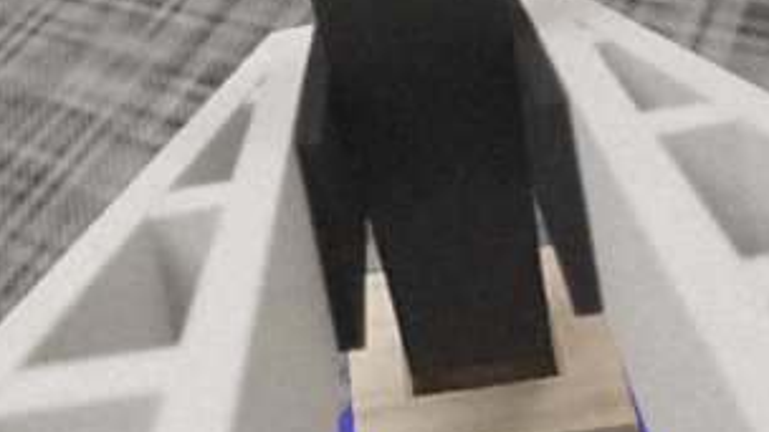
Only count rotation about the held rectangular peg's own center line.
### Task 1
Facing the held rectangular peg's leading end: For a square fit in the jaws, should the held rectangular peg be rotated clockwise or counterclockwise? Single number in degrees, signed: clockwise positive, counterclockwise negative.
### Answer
0.0
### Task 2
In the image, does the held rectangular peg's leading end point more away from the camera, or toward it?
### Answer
Away
